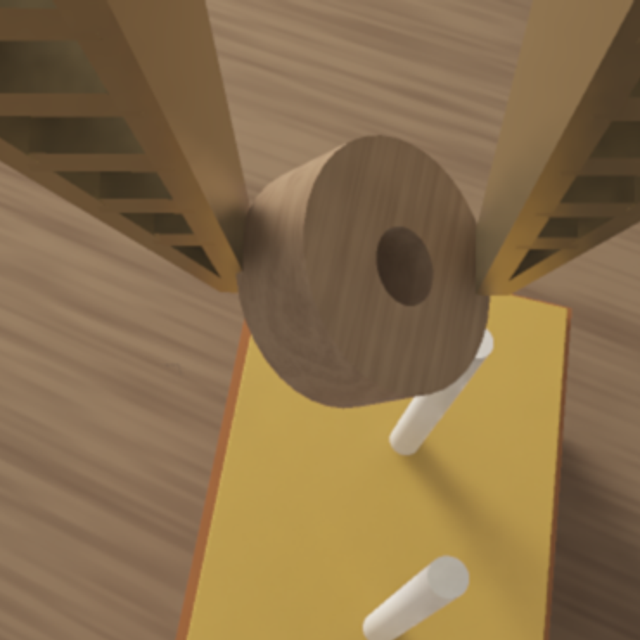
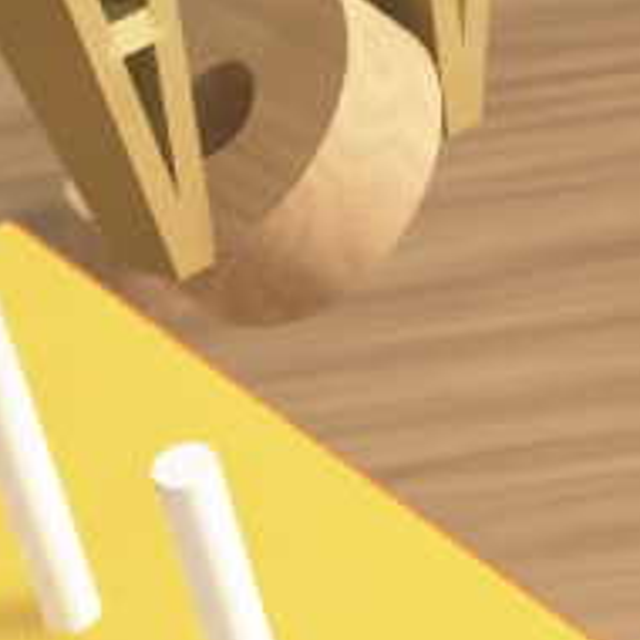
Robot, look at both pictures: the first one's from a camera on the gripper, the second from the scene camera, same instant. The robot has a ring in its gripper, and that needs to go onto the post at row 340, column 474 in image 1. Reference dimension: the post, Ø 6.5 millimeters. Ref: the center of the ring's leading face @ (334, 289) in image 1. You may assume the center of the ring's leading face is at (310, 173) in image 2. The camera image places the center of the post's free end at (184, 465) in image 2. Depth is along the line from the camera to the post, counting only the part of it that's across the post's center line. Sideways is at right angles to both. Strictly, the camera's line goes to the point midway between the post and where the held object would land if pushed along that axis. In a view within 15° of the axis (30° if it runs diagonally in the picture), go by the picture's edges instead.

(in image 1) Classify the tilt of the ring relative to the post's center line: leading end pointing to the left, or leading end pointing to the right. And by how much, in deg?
33° left
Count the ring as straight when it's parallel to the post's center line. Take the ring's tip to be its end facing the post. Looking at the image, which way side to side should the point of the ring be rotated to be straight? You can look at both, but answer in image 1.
Right
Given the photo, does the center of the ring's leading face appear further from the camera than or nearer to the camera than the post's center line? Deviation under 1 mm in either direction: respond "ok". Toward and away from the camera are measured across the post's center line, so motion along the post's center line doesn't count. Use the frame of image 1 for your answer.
Nearer
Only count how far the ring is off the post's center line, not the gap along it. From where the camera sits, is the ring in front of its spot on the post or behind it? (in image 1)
in front
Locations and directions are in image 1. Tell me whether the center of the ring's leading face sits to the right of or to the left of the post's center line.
Left
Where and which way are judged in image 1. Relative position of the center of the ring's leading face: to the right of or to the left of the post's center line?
Left
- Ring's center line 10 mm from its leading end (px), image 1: (382, 274)
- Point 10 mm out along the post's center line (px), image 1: (494, 311)
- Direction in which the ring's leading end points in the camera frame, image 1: [-0.66, 0.07, 0.75]
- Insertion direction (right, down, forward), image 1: [-0.19, 0.33, 0.93]
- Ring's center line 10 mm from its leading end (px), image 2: (244, 129)
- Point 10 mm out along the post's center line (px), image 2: (160, 390)
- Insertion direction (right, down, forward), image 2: [0.20, 0.73, 0.66]
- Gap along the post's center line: 17.1 mm
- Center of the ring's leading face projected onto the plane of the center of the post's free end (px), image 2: (344, 303)
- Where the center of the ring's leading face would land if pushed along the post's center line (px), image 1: (315, 343)
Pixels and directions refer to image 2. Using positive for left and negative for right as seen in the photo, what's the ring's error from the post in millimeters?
-20.1 mm
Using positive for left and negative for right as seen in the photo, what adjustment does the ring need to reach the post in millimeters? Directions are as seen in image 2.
+20.1 mm
